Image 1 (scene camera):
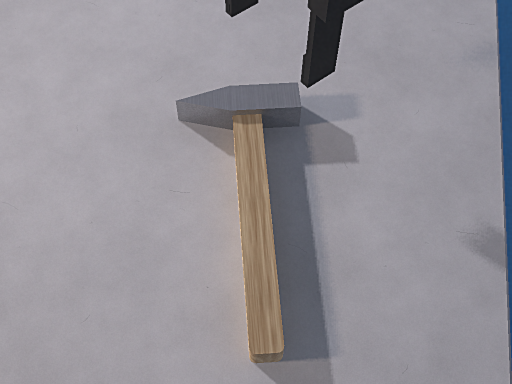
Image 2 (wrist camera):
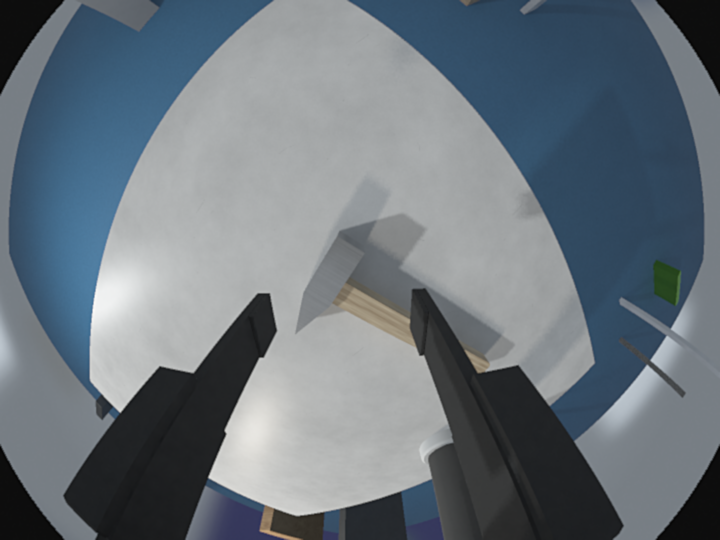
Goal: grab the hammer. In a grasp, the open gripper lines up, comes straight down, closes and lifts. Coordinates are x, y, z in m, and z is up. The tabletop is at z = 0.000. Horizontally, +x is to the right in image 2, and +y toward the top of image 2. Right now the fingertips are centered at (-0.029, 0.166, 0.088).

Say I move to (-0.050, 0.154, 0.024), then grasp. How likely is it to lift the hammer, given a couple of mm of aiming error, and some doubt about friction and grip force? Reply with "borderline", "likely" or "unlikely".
borderline

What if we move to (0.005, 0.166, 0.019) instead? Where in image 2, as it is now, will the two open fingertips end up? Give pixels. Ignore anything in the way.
(344, 270) and (434, 267)

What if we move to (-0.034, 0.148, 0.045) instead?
(287, 306) and (387, 304)

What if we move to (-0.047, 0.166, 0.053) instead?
(263, 286) and (370, 283)
